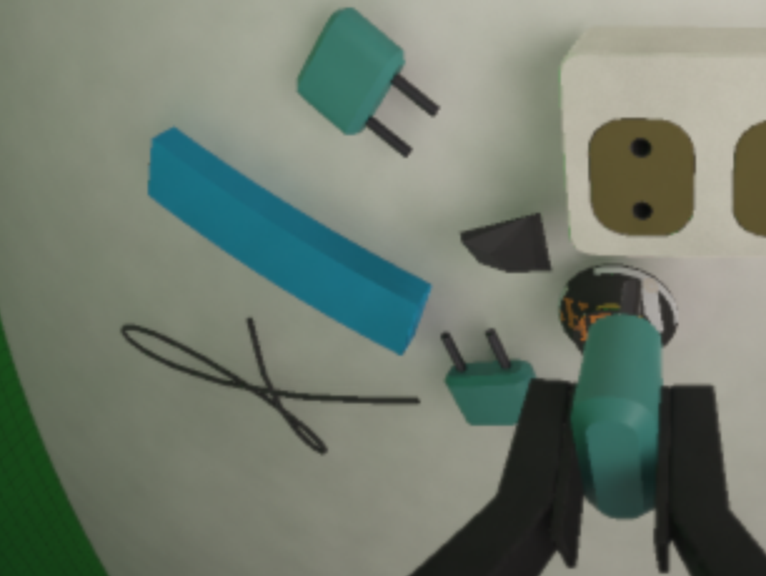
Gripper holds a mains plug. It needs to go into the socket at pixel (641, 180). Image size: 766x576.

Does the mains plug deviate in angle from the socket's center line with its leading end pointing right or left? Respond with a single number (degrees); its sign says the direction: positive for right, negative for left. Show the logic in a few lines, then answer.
Leading end at (634, 317)
30 mm back along its center line: (623, 413)
If it were straight, that would be at (621, 408)
The difference has a component of 2.7 px right
At about 5.24 px/mm, that's 2.7 / 5.24 = 0.5 mm
Its tail end leans asin(0.5 / 30) = 1° that way, so its leading end points left
Answer: -1

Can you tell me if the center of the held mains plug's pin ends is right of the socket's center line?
yes

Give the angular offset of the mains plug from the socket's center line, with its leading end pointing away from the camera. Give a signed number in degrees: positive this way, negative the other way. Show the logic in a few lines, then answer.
Leading end at (634, 317)
30 mm back along its center line: (623, 413)
If it were straight, that would be at (621, 408)
The difference has a component of 4.3 px farther from the camera
At about 3.4 px/mm, that's 4.3 / 3.4 = 1.3 mm
Its tail end leans asin(1.3 / 30) = 2° that way, so its leading end points closer to the camera
Answer: -2

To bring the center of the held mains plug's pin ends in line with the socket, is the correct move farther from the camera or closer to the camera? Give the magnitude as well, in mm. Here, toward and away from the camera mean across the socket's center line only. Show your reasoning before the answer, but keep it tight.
Leading end at (634, 317), socket at (641, 180)
Gap along the axis ≈ 38.6 mm
Pushed straight in, it lands at (647, 234)
Its miss has a component of 52.5 px farther from the camera
Scale that way ≈ 3.16 px/mm
Offset = 52.5 / 3.16 = 16.6 mm
Answer: 16.6 mm closer

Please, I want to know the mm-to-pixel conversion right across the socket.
3.7
